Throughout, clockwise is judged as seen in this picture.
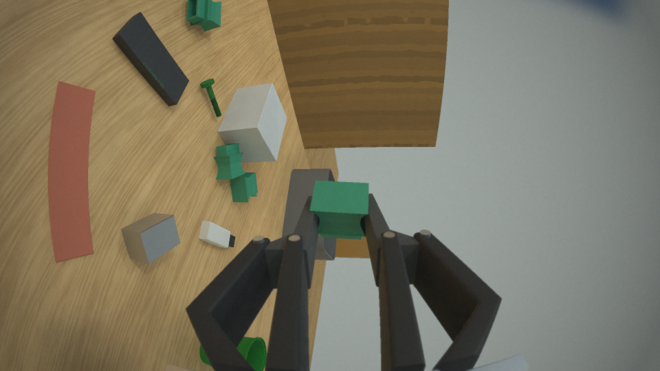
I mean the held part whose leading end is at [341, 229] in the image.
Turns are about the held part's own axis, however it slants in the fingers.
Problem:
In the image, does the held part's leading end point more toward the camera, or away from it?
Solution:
Away
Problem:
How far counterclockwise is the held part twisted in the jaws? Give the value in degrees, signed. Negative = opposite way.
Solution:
-7
